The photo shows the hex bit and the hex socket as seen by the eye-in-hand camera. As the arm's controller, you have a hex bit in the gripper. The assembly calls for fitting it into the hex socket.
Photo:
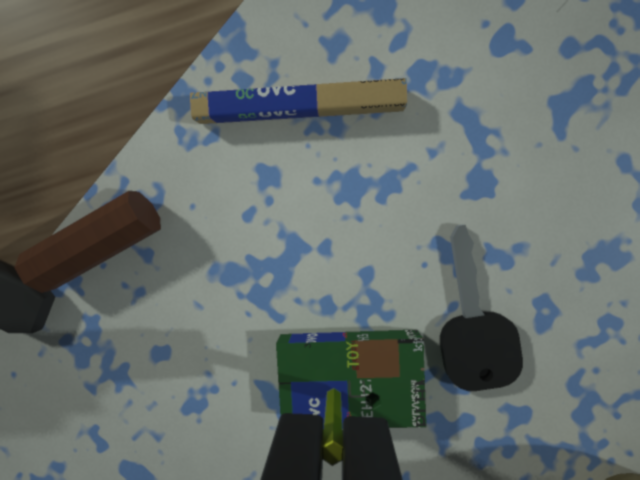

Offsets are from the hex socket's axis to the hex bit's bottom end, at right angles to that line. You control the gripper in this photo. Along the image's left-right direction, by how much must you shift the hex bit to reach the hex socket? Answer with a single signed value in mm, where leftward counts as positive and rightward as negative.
-11.0 mm

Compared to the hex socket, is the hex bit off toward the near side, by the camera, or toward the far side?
Toward the near side, 3.0 mm.

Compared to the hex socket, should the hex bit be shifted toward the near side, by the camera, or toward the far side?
Toward the far side, 3.0 mm.

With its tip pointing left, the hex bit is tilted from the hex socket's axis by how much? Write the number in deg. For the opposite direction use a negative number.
1

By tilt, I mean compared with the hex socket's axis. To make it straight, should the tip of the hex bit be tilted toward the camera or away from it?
The tip should be tilted 12° toward the camera.

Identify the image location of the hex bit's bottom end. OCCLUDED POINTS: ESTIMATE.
(333, 395)

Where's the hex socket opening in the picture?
(372, 400)

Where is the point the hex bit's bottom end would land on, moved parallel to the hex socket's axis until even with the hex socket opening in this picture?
(333, 392)
